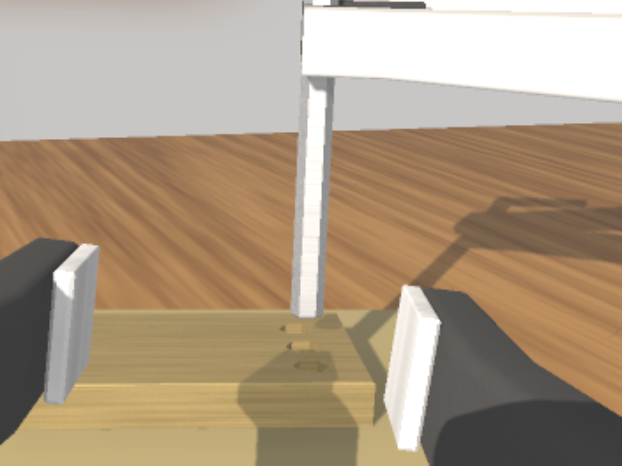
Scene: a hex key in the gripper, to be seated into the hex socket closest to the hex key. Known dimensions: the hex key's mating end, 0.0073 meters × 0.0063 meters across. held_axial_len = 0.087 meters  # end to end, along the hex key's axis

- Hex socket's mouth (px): (302,346)
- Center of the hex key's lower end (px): (306,315)
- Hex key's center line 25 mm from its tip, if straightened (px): (312,207)
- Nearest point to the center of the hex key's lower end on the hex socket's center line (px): (304,318)
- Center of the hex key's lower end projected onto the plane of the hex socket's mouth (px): (305,344)
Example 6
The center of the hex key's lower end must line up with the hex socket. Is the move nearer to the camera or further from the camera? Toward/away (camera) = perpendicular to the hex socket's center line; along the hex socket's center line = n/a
Nearer
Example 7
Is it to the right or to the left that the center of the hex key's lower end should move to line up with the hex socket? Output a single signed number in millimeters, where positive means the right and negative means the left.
-0.6
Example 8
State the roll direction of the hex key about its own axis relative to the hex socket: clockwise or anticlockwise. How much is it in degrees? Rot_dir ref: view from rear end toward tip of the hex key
Clockwise, 6.9 degrees
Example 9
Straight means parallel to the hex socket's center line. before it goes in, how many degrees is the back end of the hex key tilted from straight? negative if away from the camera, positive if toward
-6.2°
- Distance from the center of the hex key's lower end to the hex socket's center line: 1.9 mm
